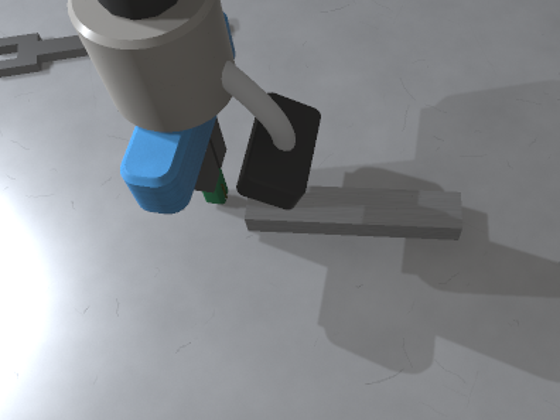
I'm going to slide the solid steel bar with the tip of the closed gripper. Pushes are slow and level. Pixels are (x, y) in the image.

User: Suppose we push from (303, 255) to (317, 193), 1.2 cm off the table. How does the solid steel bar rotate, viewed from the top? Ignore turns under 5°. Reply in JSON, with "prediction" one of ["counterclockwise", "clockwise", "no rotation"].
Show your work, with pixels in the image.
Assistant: In the image, it goes mostly up.
The center of mass is at (353, 211).
The push's line passes left of the center of mass.
Pushing up, left of the center of mass, turns it clockwise.
Answer: {"prediction": "clockwise"}
